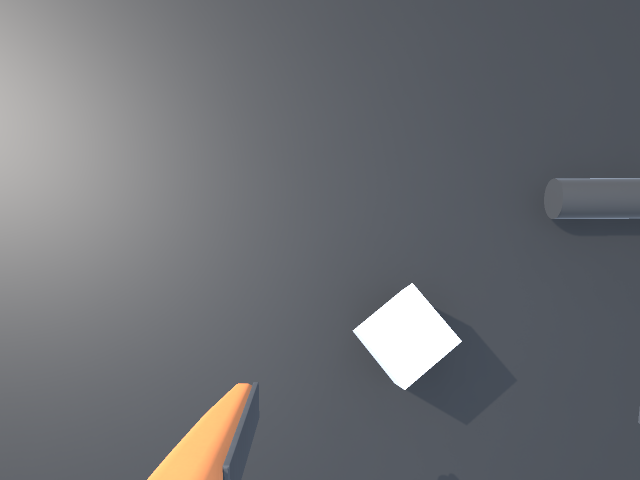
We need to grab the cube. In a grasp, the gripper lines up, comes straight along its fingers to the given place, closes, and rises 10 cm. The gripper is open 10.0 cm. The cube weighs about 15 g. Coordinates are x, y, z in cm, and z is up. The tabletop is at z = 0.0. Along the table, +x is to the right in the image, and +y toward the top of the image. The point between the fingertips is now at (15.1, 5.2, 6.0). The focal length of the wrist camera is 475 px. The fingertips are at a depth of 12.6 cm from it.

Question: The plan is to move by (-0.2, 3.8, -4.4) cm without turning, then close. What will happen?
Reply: It slips out as the fingers close.
